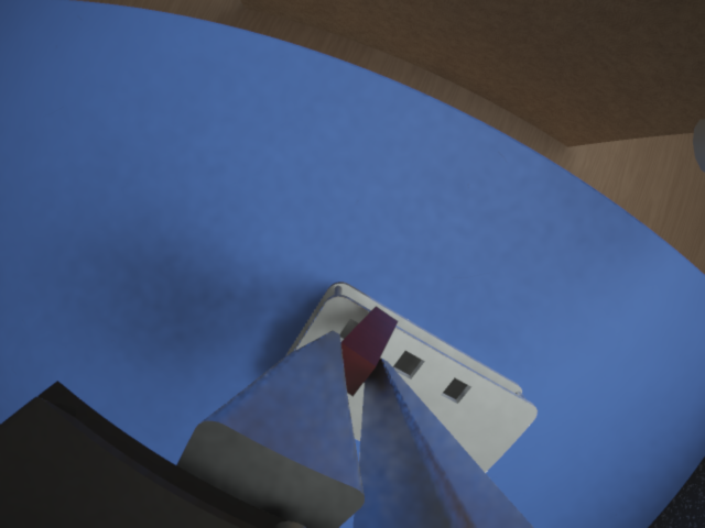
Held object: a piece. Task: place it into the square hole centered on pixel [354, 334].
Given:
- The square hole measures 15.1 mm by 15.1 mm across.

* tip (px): (379, 324)
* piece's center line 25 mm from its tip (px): (371, 335)
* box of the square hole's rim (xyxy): [336, 318, 372, 350]
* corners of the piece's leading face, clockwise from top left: (375, 305), (398, 321), (383, 342), (361, 327)
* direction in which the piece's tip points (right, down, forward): [0.22, -0.06, 0.97]
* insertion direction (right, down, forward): [0.00, -0.21, 0.98]
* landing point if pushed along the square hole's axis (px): (378, 316)
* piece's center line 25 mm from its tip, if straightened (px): (383, 343)
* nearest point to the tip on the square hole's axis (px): (354, 343)
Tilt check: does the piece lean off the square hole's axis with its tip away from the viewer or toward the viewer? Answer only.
away
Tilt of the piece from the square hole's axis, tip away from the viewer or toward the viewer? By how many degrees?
10 deg away
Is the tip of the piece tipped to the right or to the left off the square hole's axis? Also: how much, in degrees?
12 deg right
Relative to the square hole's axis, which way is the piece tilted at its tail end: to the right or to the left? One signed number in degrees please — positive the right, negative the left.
-12
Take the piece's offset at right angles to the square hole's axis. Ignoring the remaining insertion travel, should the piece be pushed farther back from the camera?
Yes.
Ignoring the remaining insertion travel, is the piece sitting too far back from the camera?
No.
